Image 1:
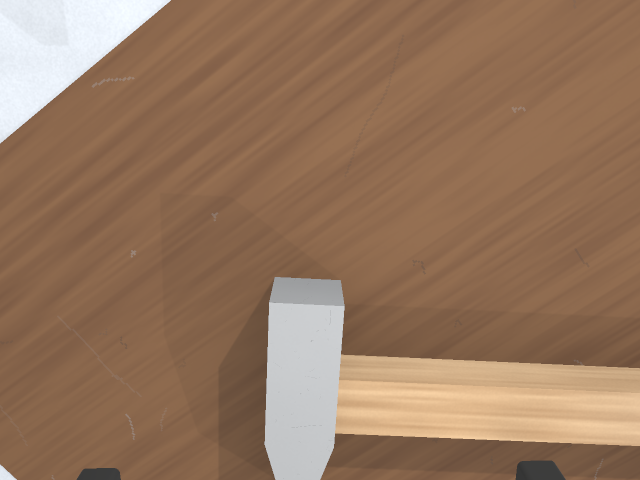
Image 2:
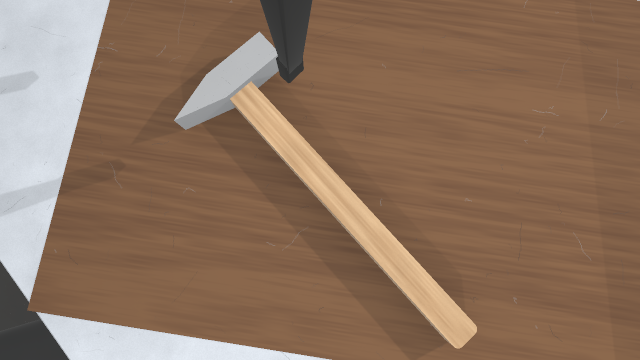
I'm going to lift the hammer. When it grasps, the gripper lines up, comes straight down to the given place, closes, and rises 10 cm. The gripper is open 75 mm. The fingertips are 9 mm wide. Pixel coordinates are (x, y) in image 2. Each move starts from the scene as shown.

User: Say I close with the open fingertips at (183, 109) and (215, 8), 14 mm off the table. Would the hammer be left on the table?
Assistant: Yes

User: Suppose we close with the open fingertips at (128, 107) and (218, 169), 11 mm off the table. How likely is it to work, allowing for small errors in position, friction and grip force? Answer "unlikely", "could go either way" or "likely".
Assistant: unlikely

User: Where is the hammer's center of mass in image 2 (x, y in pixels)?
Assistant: (251, 98)
